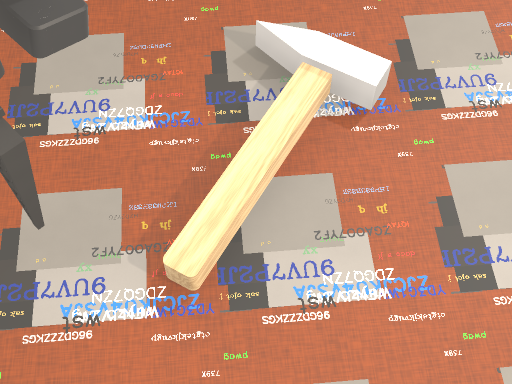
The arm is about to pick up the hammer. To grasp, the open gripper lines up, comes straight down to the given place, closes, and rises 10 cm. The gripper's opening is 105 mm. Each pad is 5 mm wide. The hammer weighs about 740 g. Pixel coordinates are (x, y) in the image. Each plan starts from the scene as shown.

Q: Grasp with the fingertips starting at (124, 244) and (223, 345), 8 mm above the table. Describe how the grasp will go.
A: The fingers miss it, and close on air.

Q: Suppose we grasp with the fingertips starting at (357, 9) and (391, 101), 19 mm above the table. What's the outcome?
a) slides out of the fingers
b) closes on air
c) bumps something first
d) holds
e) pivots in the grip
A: a
